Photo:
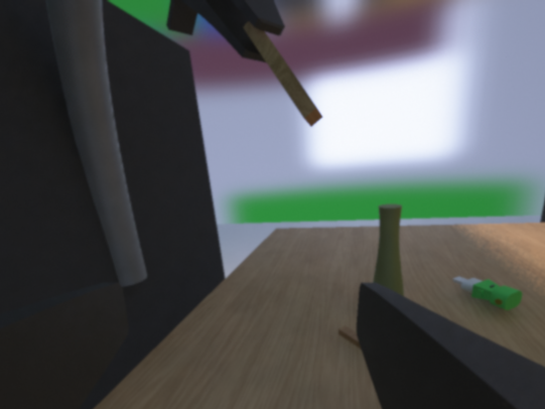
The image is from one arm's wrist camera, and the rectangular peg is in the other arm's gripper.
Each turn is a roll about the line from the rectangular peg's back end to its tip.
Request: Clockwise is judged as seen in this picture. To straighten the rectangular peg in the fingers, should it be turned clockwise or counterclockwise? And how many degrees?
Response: 28.1 degrees counterclockwise
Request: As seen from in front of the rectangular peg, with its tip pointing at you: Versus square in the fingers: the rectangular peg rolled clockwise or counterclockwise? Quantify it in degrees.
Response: 28.1 degrees clockwise
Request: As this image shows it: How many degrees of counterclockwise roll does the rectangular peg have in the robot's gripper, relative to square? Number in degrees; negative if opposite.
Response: -28.1
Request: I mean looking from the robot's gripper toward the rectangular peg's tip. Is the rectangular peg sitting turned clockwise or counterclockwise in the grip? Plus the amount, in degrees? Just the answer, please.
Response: 28.1 degrees counterclockwise
